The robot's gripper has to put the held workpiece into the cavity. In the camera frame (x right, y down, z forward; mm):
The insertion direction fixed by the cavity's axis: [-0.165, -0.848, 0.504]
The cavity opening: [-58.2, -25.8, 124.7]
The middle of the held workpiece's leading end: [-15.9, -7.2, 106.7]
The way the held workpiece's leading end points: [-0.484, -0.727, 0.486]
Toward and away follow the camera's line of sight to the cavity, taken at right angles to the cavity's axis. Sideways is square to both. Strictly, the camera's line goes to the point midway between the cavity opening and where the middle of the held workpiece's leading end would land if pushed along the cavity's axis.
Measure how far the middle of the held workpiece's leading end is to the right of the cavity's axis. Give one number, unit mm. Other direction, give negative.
34.7
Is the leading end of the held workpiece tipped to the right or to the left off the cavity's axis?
left
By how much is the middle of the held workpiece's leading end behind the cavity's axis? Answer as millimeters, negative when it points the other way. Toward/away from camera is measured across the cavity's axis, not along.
-15.5
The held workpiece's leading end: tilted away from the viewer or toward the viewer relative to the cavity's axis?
away
